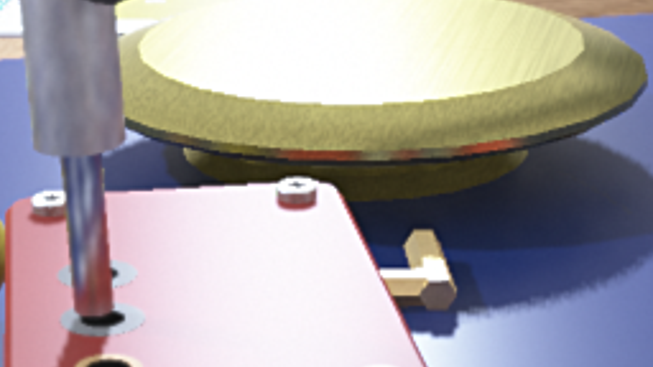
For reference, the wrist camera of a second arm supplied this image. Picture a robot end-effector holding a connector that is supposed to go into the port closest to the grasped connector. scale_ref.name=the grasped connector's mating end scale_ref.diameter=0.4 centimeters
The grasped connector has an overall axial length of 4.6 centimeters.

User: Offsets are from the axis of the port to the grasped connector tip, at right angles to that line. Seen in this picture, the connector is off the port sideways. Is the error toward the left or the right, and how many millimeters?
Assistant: Toward the left, 0.8 mm
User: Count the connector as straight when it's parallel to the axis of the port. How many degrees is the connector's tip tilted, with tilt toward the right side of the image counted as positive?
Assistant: 3°
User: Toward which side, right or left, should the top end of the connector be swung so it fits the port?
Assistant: right
